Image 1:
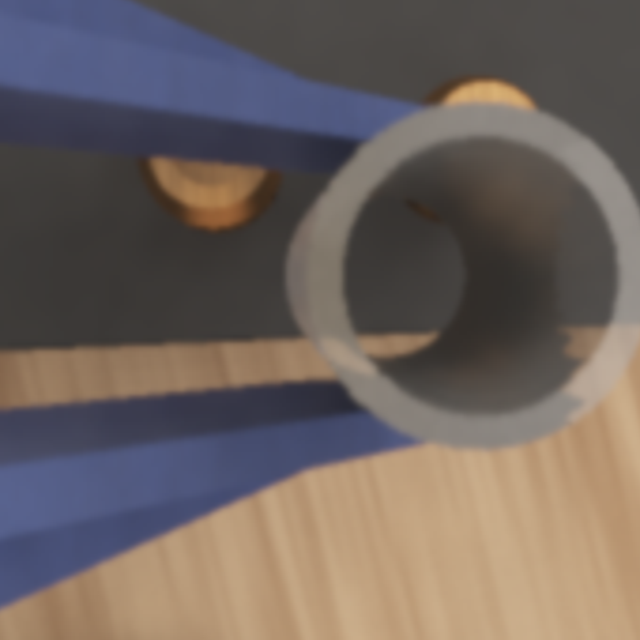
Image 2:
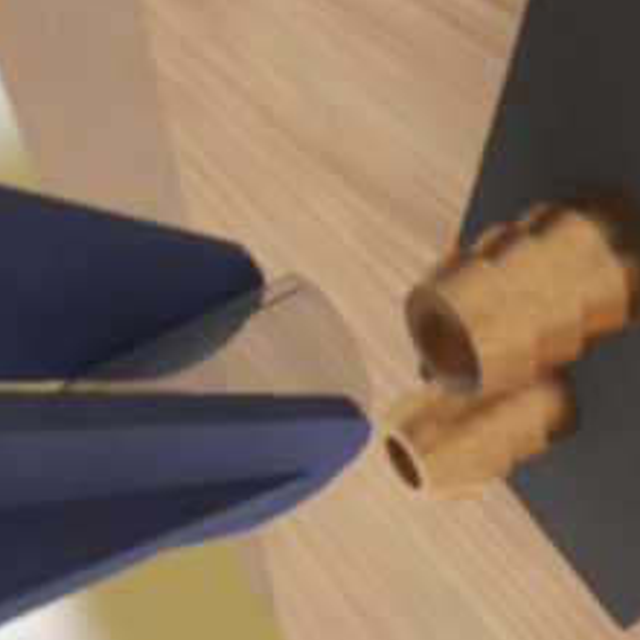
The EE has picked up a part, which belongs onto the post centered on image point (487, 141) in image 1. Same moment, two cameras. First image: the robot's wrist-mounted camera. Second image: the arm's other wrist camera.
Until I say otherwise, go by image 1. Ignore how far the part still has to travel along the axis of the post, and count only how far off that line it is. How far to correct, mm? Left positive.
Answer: -10.9 mm

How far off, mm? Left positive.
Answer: 10.9 mm

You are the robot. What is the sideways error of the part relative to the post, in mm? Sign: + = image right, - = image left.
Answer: -10.9 mm

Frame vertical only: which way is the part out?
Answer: Toward the bottom

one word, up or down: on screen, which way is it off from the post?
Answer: down

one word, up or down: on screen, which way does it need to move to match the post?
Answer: up
